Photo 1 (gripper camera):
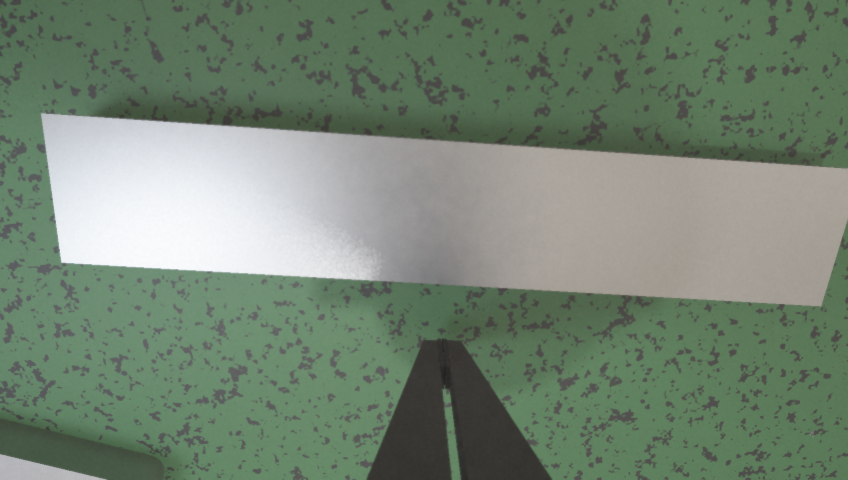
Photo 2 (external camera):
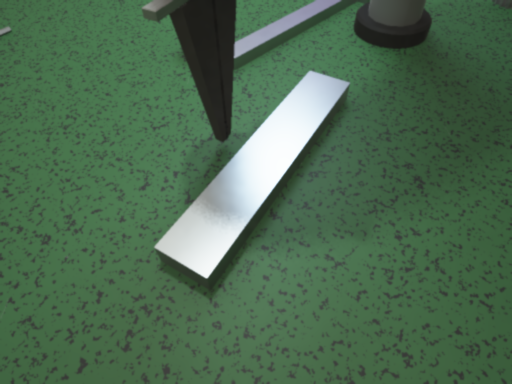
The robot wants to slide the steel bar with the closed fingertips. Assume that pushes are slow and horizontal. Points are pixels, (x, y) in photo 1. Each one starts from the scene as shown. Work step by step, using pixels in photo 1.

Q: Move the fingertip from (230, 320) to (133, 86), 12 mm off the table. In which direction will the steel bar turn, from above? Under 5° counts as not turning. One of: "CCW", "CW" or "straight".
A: Center of mass: (455, 210)
Looking along the push, its line passes 81 mm left of the center of mass.
Pushing on the left turns it clockwise.
Answer: CW

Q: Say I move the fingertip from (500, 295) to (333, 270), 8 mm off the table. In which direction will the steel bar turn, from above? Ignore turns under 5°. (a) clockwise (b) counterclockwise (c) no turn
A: Center of mass: (455, 210)
Looking along the push, its line passes 27 mm left of the center of mass.
The fingertip meets that side 85° from head-on, so it slides along it, and the force ends up near the center of mass.
Answer: c
